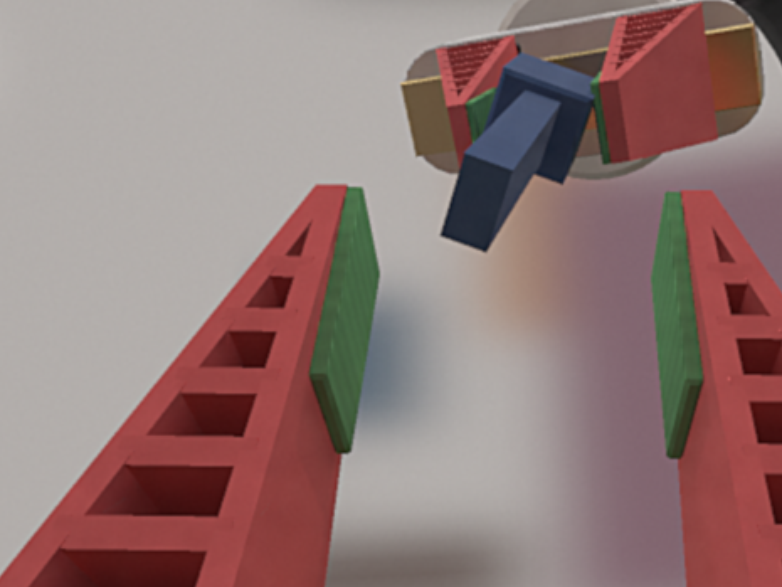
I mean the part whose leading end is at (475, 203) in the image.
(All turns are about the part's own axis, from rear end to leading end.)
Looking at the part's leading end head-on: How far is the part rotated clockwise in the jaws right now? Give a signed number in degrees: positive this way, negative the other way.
28
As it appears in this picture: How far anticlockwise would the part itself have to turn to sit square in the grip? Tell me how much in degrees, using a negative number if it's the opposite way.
28
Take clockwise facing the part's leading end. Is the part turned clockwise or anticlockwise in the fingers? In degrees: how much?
Clockwise, 28°
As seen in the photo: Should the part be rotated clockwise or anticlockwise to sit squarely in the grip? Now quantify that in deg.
Anticlockwise, 28°
